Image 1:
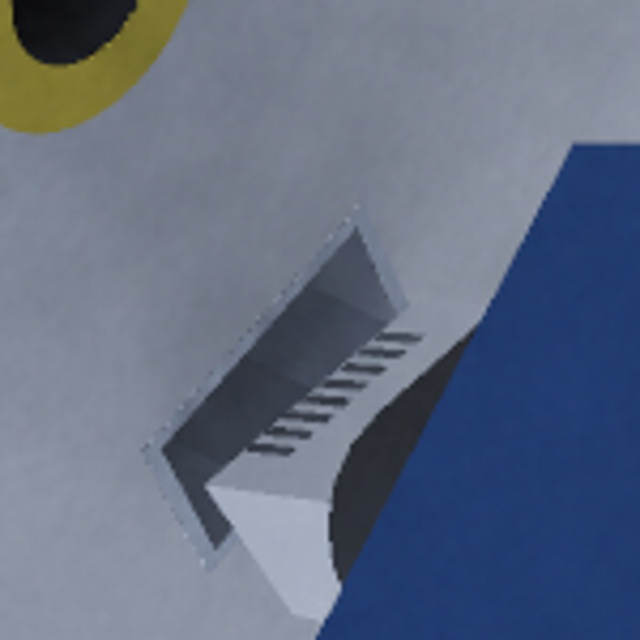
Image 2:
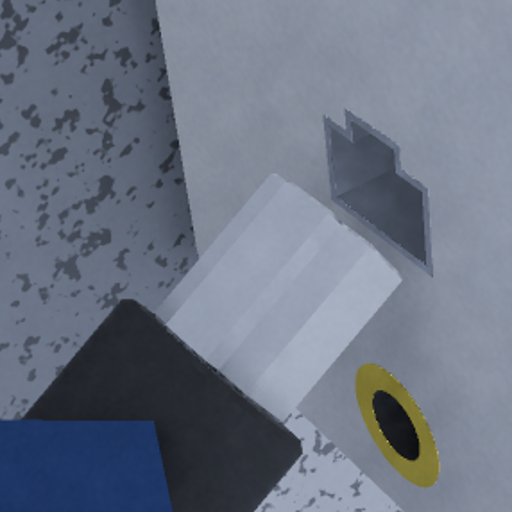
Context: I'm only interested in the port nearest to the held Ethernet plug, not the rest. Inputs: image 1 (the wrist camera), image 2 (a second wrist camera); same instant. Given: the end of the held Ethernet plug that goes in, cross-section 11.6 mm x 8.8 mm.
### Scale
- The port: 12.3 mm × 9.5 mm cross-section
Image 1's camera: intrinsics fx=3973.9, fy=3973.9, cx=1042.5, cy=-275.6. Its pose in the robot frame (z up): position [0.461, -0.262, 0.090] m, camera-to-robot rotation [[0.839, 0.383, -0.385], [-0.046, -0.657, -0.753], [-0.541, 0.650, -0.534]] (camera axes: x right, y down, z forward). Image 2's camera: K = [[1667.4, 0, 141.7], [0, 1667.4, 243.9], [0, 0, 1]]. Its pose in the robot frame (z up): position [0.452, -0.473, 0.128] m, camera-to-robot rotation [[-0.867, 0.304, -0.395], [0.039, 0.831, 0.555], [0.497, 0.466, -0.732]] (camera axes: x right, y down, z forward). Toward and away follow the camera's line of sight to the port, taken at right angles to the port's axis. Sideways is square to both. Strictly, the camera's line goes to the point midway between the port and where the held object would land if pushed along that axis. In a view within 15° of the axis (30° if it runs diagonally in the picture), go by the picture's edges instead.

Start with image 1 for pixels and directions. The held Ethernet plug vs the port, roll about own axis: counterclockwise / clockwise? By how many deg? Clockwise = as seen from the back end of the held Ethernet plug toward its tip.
clockwise, 7°

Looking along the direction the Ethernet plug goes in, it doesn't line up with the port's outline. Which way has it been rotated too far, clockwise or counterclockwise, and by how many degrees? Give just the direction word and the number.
clockwise 7

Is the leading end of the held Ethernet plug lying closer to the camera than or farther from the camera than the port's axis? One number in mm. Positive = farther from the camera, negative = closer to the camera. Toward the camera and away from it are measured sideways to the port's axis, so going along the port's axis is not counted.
-0.4

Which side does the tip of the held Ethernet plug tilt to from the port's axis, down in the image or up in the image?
down

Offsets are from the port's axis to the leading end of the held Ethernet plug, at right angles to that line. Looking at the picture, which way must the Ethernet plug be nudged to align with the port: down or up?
Up

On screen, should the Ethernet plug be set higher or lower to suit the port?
higher

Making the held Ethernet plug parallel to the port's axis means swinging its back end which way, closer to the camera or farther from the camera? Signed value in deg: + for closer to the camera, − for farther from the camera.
-30

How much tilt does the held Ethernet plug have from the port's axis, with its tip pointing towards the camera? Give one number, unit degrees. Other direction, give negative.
-30

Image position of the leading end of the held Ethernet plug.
[352, 455]

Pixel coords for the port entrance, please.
[285, 387]

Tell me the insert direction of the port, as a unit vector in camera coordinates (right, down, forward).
[-0.83, -0.30, 0.48]

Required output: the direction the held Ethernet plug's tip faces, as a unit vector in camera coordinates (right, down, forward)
[-0.61, 0.09, 0.78]

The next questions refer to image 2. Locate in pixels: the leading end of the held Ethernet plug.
[338, 223]

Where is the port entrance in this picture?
[377, 194]

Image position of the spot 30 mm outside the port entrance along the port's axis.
[51, 354]

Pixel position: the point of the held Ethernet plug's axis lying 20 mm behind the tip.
[175, 418]

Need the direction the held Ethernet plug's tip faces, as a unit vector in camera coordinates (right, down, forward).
[0.64, -0.77, -0.01]

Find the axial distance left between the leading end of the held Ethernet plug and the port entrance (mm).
4.7 mm

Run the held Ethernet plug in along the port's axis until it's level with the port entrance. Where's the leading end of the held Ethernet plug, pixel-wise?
[386, 199]

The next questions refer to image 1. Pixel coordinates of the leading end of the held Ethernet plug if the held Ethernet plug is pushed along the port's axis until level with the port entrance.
[267, 411]
